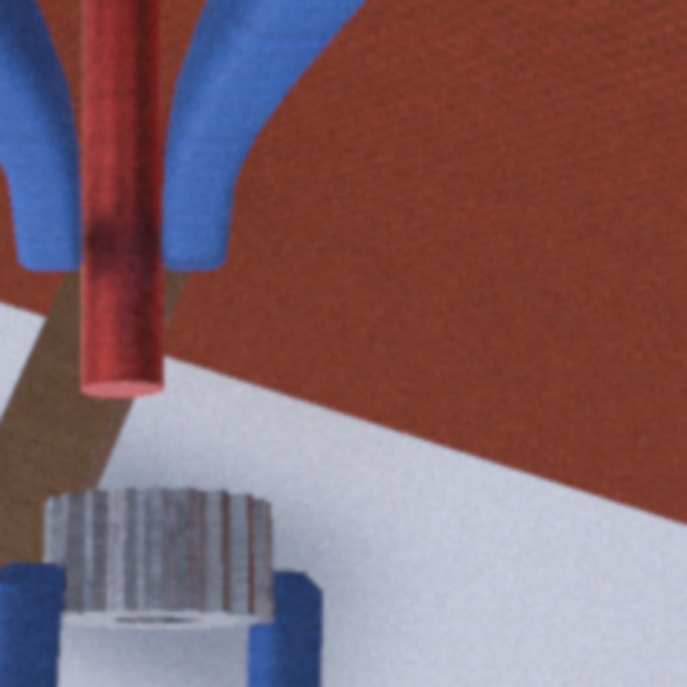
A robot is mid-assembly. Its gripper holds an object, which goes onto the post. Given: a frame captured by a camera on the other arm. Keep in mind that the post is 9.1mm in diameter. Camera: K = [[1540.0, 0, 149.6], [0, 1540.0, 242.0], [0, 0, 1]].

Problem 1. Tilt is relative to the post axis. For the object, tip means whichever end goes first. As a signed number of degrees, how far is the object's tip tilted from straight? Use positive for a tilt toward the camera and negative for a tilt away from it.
-2.1°
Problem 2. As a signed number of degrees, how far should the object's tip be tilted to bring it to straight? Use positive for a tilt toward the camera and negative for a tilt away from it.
+2.1°
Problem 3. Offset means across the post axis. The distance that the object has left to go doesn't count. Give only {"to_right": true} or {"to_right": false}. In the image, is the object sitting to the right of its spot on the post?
{"to_right": true}
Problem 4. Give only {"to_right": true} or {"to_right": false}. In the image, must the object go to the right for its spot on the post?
{"to_right": false}
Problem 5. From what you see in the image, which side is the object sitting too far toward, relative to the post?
The right
